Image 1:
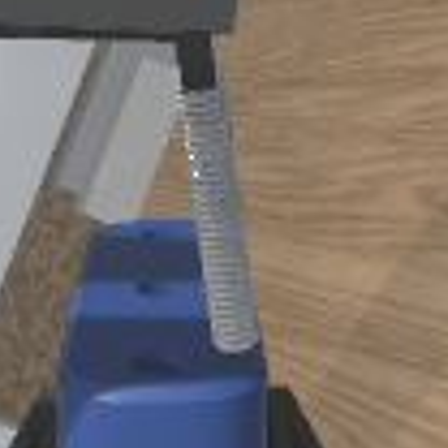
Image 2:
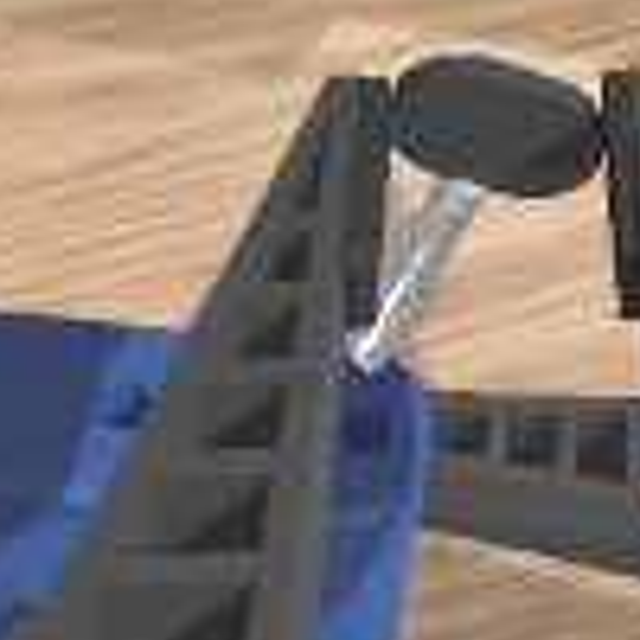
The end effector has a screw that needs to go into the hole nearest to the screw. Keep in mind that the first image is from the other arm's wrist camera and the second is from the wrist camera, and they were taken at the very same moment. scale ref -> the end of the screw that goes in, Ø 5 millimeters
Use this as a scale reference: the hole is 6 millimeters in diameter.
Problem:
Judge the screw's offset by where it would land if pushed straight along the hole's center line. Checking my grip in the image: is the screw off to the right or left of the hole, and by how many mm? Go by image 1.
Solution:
Right, 8 mm
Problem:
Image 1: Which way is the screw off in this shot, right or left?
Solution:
It's off to the right.
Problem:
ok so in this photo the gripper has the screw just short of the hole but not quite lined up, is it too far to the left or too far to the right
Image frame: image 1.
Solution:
too far to the right
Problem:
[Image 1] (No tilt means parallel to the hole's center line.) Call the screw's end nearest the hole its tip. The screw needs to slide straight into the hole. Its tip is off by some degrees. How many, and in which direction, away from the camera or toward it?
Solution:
14 degrees, away from the camera.
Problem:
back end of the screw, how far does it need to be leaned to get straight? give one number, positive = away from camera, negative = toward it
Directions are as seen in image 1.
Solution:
+14°
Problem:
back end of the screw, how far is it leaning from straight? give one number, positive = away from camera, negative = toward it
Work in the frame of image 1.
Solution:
-14°
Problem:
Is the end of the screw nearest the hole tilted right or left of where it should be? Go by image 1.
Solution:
right
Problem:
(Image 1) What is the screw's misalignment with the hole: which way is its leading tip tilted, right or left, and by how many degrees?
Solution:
Right, 7 degrees
